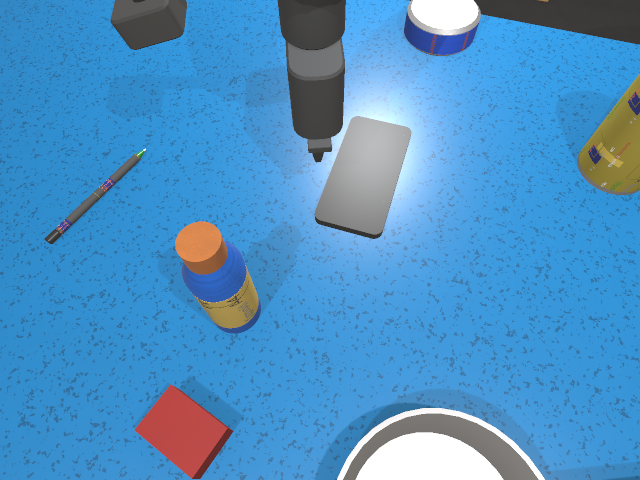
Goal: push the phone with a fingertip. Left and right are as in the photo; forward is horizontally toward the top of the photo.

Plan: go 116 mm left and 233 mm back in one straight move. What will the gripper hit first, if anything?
The bottle
